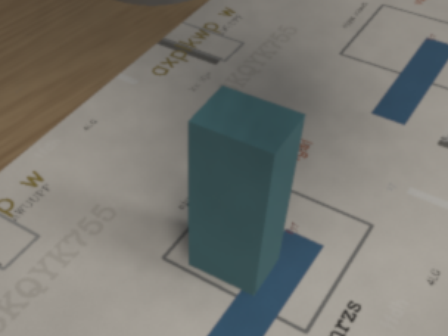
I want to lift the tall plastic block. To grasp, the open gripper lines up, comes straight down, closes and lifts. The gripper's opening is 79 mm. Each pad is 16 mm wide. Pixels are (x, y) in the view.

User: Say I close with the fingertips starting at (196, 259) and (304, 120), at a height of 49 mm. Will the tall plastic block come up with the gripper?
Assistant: Yes.
